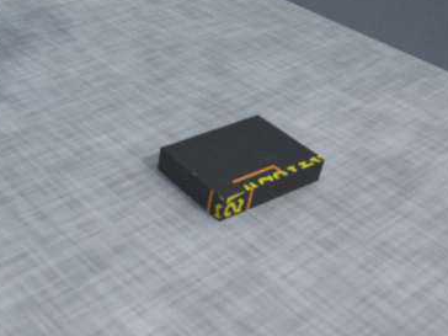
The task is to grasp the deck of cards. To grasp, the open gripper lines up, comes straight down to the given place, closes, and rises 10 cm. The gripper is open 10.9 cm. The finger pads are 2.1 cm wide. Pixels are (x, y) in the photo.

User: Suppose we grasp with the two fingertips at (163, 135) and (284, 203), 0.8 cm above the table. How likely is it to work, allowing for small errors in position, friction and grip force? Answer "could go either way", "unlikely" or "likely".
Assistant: likely
